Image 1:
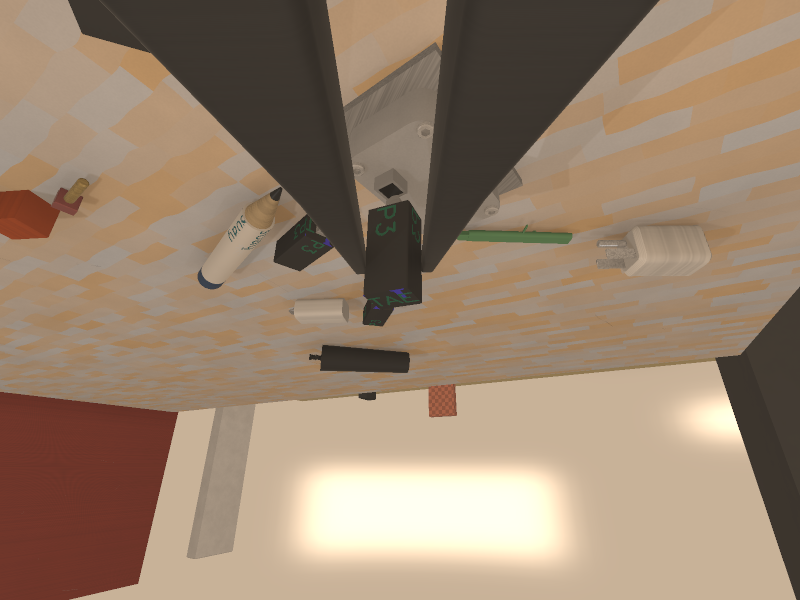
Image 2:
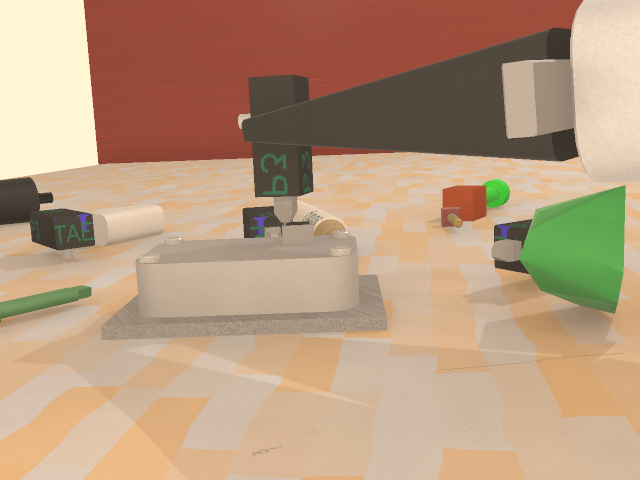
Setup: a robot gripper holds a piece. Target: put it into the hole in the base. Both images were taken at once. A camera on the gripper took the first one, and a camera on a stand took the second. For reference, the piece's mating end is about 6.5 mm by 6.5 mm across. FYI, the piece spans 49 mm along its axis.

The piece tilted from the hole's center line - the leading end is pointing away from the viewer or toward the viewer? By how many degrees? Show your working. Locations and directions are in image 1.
If it were straight, the piece would be seen about 51° from end-on
It's seen about 52° from end-on
Its back end leans 52 - 51 = 1° away from the viewer, so its leading end points toward the viewer
=> toward, 1 deg
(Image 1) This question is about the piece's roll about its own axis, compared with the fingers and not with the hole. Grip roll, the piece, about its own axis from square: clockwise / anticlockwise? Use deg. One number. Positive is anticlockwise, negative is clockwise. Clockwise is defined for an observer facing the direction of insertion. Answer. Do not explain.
23
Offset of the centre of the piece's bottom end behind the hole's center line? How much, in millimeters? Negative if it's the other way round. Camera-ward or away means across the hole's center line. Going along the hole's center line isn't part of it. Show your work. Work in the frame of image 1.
Image 1: leading end at (395, 197), hole at (390, 191)
Image 2: leading end at (286, 221), hole at (297, 223)
Let g be the gap along the axis, d the offset away from image 1's camera, and s the offset to the right in image 1
s ≈ 2.3 mm
In image 1 it looks 2.6 mm out along the axis: 0.77 g + 0.64 d - 0.01 s = 2.6
In image 2 it looks -4.0 mm across the axis (right is positive): -0.75 d - 0.66 s = -4.0
Solving: g = 0.7 mm, d = 3.3 mm
=> 3.3
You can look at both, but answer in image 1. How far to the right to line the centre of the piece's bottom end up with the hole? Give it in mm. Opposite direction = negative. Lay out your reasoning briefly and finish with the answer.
Leading end at (395, 197), hole at (390, 191)
Gap along the axis ≈ 0.6 mm
Pushed straight in, it lands at (395, 196)
Its miss has a component of 5.2 px to the right
Scale that way ≈ 2.27 px/mm
Offset = 5.2 / 2.27 = 2.3 mm
=> -2.3
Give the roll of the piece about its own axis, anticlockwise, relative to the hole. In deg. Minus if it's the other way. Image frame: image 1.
-13
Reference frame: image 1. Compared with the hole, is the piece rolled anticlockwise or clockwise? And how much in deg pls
clockwise, 13 deg
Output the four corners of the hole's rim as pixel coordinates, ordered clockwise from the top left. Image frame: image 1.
(378, 190), (392, 183), (402, 192), (389, 199)
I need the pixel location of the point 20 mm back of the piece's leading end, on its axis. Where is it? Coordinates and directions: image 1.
(394, 235)
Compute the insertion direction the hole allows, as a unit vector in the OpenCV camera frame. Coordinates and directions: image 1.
[0.01, -0.92, 0.40]
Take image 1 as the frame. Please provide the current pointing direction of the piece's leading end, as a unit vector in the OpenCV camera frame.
[0.02, -0.92, 0.39]
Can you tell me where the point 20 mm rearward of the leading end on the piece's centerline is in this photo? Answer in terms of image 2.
(283, 164)
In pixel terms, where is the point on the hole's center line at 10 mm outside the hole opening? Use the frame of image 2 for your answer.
(296, 194)
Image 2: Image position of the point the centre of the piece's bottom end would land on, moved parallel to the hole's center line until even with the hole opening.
(286, 223)
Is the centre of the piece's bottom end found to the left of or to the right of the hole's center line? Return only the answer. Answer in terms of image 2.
left
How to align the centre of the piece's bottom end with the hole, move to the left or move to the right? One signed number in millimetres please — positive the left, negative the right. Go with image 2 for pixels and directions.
-4.0
